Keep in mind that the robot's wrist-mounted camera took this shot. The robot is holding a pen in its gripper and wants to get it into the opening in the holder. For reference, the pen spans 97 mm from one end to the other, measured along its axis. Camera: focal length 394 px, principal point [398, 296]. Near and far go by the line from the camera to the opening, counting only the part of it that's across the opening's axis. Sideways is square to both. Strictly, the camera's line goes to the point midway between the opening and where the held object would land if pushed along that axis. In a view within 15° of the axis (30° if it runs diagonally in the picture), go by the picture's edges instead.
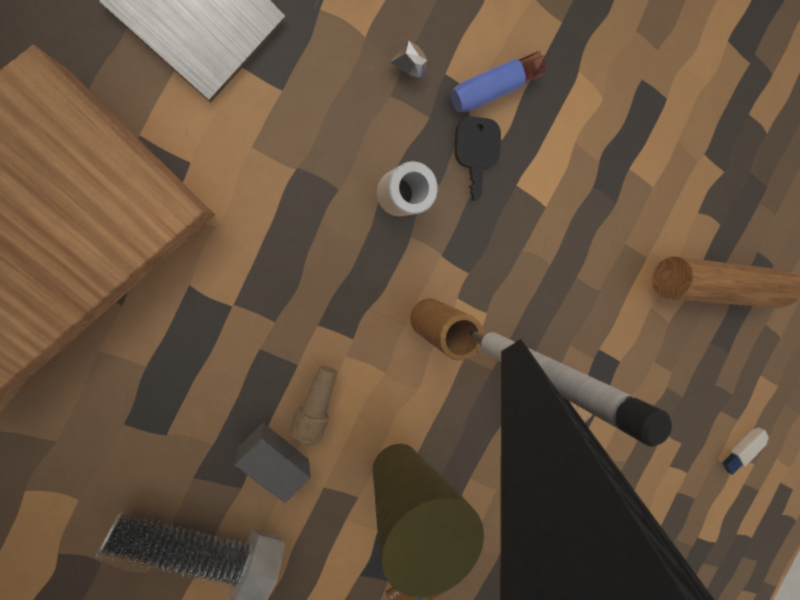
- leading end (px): [470, 332]
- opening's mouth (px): [462, 337]
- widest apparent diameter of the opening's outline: 36 px
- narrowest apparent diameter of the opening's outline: 32 px

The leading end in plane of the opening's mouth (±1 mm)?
yes
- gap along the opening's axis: 0.2 mm
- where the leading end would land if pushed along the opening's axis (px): [469, 332]
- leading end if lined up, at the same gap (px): [462, 337]

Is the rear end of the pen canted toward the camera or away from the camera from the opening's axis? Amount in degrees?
away, 2 degrees

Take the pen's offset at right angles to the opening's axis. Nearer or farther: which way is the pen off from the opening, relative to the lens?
Farther

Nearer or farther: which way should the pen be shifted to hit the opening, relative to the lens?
Nearer
